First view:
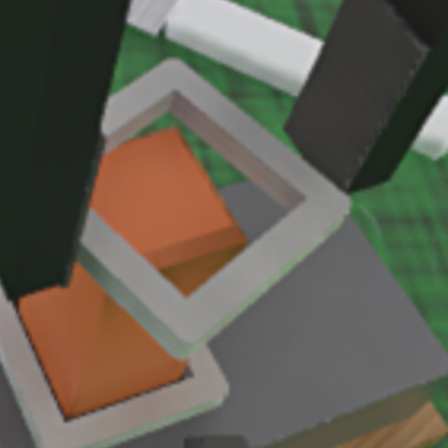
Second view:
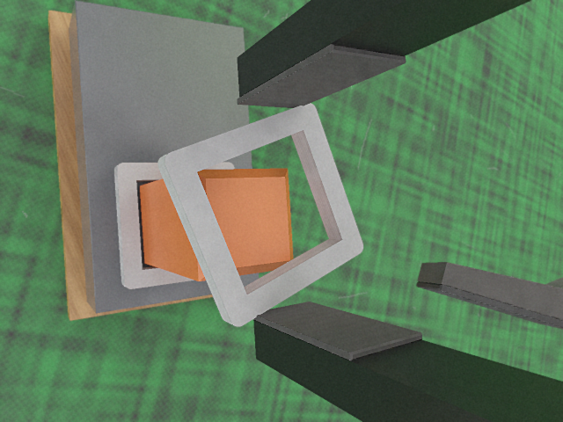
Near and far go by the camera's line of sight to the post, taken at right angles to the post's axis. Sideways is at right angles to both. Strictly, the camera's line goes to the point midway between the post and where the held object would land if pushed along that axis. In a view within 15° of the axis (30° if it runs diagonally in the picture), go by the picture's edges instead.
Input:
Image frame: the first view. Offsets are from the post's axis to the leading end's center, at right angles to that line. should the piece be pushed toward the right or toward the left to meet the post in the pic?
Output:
toward the left
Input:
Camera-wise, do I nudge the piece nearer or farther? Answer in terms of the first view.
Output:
farther
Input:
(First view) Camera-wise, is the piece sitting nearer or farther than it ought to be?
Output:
nearer
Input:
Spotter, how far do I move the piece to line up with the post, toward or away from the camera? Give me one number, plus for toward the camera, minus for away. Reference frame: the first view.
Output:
-1.0 mm
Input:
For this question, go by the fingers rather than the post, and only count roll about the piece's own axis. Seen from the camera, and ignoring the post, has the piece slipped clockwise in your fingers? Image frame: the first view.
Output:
No
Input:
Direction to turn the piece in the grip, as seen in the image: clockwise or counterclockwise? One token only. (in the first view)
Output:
clockwise
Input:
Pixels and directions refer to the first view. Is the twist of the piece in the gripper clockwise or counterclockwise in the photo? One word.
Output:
counterclockwise
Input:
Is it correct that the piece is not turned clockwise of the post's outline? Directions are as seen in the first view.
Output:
Yes
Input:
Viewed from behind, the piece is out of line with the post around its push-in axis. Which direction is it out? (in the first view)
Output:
Counterclockwise
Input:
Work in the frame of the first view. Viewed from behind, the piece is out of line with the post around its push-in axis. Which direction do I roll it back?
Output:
Clockwise
